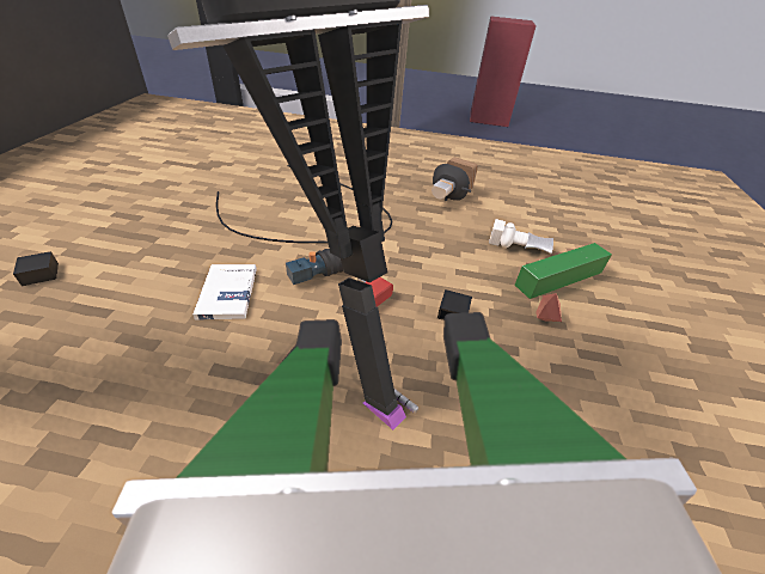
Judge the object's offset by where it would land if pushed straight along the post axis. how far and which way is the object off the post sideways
8.7 mm right

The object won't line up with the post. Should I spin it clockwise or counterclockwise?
Spin it 6° counterclockwise.

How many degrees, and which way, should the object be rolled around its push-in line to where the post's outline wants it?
6° counterclockwise.

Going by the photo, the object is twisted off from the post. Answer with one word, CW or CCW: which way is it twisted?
CW

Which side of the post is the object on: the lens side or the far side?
the far side

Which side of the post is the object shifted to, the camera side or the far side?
The far side, 5.8 mm.

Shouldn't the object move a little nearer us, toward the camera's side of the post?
Yes
